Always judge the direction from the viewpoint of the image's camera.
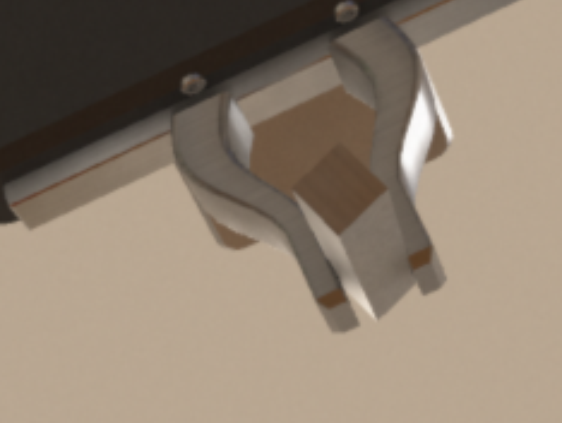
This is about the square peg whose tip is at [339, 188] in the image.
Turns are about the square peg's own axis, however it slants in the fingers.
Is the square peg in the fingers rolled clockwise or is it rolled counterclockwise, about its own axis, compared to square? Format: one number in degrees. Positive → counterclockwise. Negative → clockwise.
+20
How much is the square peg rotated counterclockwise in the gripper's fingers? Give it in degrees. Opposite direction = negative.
+20
